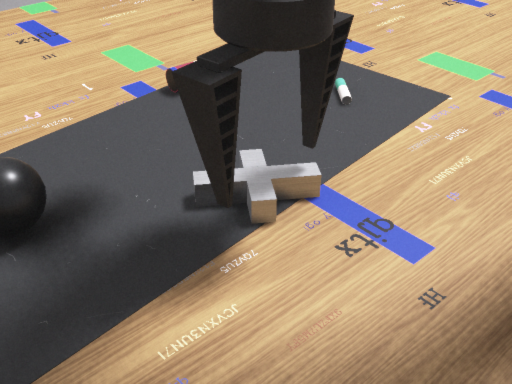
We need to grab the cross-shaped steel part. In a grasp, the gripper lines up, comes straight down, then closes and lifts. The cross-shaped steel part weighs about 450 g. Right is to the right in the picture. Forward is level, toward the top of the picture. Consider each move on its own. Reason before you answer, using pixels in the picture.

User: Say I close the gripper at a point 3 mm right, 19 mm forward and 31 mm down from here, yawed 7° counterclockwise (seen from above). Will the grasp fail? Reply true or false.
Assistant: Open fingertips: (239, 224) and (302, 165)
Their height above the table: 7 mm
Way in: clear.
The fingers overlap it by 13 mm from their tips.
Width at the pads: 63 mm
Once gripped, the pads press on it about 15° from head-on.
Weight: about 450 g
Center of mass: (256, 184), 15 mm horizontally from the middle of where it's gripped
The pads can hold that.
Answer: false

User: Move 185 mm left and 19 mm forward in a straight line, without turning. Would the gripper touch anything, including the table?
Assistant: Path of the gripper's tip: (270, 173) to (22, 158)
Height above the table: 38 mm to 38 mm
After 129 mm, a finger hits the ball at (31, 191).
Answer: Yes

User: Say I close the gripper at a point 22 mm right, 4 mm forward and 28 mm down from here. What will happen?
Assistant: Open fingertips: (259, 231) and (332, 174)
Their height above the table: 11 mm
Way in: clear.
The fingers overlap it by 10 mm from their tips.
They meet a corner or a slope.
That's too steep for friction to hold.
Answer: It slips out as the fingers close.

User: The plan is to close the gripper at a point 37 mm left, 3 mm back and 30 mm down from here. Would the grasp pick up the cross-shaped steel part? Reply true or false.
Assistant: Open fingertips: (174, 240) and (259, 181)
Their height above the table: 8 mm
Way in: a finger hits the cross-shaped steel part at (264, 166).
Answer: false

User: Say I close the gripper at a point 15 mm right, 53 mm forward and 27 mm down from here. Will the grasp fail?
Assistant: Open fingertips: (250, 190) and (319, 142)
Their height above the table: 12 mm
Way in: a finger hits the cross-shaped steel part at (242, 181).
Answer: Yes

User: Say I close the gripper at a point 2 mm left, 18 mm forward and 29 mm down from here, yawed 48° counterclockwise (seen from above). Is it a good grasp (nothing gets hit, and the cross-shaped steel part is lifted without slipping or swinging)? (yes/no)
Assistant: Open fingertips: (255, 160) and (277, 229)
Their height above the table: 9 mm
Way in: clear.
The fingers overlap it by 12 mm from their tips.
Width at the pads: 72 mm
Once gripped, the pads press on it head-on.
Weight: about 450 g
Center of mass: (256, 184), 7 mm horizontally from the middle of where it's gripped
The pads can hold that.
Answer: yes
